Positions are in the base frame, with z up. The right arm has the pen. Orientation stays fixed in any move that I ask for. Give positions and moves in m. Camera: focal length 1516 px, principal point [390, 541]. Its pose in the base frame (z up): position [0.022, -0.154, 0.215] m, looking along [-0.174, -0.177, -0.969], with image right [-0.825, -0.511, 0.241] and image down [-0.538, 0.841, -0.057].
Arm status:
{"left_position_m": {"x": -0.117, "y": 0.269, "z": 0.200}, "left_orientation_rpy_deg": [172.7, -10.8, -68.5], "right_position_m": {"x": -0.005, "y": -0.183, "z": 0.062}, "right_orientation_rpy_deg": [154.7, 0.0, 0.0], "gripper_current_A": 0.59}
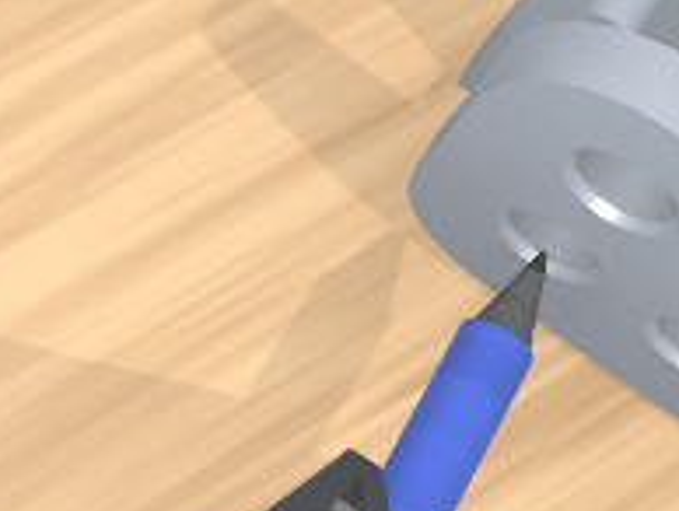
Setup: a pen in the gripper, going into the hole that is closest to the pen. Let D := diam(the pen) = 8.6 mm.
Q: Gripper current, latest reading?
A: 0.59 A

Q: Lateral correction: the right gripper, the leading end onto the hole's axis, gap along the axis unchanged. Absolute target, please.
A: {"x": -0.005, "y": -0.183, "z": 0.063}
